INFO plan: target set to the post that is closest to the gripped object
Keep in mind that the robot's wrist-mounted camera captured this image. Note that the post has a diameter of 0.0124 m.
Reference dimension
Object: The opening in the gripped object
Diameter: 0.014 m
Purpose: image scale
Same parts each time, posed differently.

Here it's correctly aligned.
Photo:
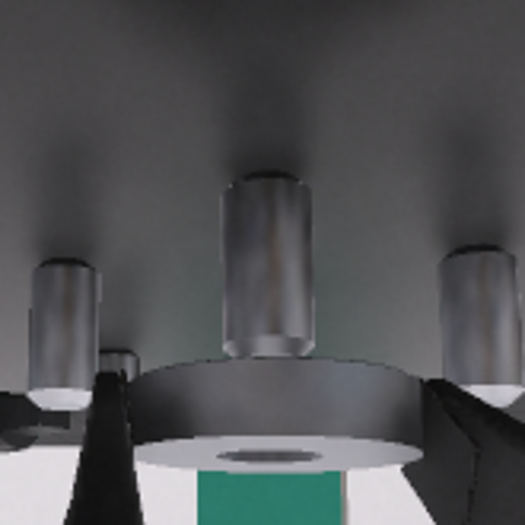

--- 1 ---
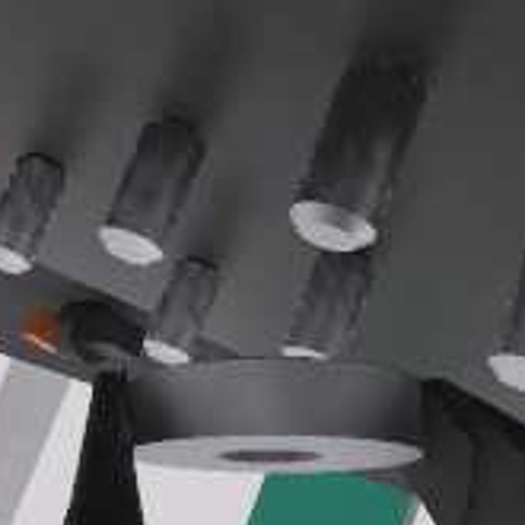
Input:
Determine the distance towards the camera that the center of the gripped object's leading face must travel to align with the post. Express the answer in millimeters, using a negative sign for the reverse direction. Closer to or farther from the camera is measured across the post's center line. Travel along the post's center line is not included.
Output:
0.0
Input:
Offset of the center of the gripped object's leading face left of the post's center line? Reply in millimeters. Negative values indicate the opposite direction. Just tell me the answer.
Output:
0.1
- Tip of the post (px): [326, 237]
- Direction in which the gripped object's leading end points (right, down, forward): [0.03, -0.98, 0.19]
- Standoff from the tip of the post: 23.0 mm

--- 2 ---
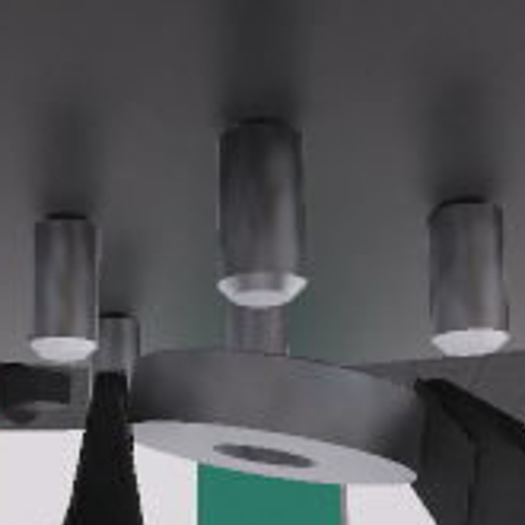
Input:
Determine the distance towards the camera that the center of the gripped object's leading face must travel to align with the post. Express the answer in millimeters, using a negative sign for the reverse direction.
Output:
-4.1
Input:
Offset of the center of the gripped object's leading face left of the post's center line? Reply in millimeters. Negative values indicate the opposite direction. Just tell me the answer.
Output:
-1.6
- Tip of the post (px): [261, 298]
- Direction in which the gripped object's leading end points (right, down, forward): [0.19, -0.97, 0.18]
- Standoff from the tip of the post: 13.7 mm
